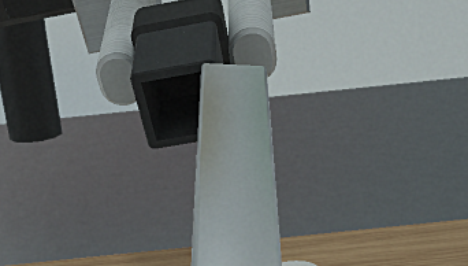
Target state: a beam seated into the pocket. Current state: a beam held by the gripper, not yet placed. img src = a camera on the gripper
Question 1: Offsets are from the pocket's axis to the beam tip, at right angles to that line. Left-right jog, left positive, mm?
12 mm

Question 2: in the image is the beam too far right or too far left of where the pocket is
too far right

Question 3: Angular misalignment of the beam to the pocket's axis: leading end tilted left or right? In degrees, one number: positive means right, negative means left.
0

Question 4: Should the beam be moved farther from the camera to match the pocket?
Yes

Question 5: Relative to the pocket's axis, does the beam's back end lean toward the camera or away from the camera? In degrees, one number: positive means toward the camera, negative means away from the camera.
+1

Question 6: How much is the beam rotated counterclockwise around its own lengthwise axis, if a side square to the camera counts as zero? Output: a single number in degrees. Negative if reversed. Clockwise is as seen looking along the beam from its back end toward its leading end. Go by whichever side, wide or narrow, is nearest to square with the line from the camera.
-4

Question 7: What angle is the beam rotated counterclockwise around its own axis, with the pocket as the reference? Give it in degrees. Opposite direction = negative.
-14

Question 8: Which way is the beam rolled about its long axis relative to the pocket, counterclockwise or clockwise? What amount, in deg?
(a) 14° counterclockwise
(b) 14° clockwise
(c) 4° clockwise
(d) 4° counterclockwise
b

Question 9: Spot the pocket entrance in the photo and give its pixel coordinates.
(180, 107)

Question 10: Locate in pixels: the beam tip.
(232, 95)

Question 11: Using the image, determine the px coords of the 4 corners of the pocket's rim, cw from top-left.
(140, 82), (206, 70), (219, 130), (156, 141)

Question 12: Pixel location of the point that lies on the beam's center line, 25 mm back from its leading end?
(232, 150)

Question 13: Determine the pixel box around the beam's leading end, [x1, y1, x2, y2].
[198, 62, 267, 126]

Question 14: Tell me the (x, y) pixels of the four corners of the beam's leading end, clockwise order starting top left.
(201, 62), (267, 66), (261, 126), (198, 123)

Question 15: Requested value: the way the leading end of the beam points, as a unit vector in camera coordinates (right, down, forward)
[0.02, -0.68, 0.74]

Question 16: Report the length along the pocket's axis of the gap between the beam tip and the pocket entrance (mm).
0 mm

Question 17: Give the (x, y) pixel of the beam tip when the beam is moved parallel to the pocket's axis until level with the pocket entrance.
(232, 94)
